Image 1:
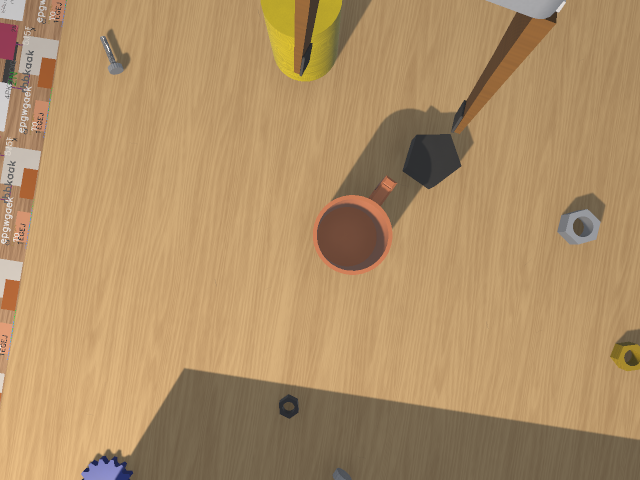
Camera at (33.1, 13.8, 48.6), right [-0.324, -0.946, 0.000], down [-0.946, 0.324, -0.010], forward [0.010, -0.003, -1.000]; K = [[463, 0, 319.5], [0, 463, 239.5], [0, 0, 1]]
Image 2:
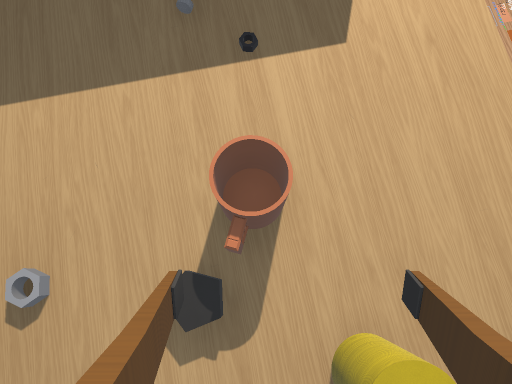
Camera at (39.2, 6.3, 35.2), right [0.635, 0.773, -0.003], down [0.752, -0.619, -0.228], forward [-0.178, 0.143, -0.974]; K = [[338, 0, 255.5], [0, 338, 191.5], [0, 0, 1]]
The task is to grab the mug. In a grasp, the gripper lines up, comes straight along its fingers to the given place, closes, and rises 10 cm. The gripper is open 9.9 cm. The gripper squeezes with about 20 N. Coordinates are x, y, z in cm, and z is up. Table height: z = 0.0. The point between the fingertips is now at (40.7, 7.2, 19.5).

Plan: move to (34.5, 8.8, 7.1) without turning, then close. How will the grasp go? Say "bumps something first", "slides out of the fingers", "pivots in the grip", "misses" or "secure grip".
secure grip

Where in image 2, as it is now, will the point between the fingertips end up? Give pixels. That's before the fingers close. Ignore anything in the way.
(243, 207)

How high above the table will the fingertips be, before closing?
7.1 cm

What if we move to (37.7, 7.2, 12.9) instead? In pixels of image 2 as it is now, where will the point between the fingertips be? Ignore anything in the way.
(252, 243)

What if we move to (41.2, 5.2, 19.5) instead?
(266, 323)
